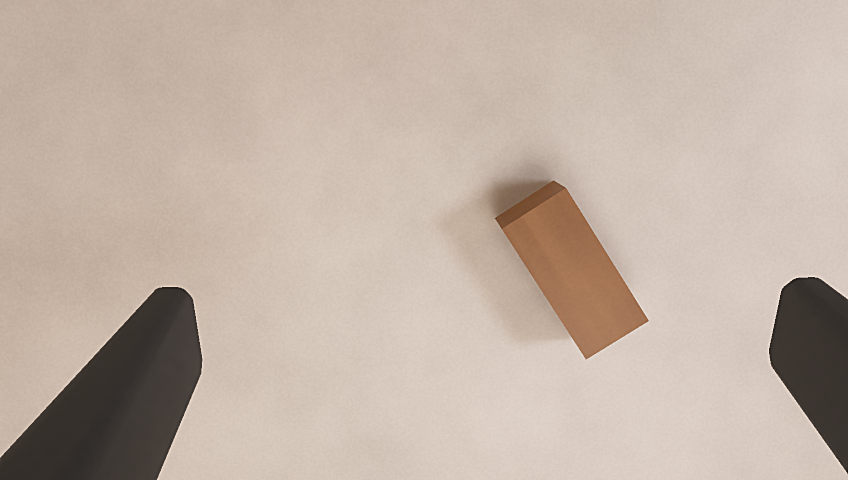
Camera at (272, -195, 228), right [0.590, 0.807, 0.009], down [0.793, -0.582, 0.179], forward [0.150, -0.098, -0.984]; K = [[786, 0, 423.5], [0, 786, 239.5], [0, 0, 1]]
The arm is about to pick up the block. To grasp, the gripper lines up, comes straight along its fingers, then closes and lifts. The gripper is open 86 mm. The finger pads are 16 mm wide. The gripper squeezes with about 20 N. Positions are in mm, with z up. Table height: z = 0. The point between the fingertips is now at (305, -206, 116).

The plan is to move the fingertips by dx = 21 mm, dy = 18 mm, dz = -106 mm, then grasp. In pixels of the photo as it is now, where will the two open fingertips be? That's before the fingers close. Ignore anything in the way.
(398, 241) and (701, 237)

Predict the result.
It's held firmly, and lifts cleanly.

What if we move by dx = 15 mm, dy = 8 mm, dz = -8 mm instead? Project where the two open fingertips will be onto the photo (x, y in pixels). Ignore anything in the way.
(306, 358) and (839, 350)

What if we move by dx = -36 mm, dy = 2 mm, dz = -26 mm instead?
(115, 122) and (609, 115)

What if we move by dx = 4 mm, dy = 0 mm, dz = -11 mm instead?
(232, 328) and (756, 320)
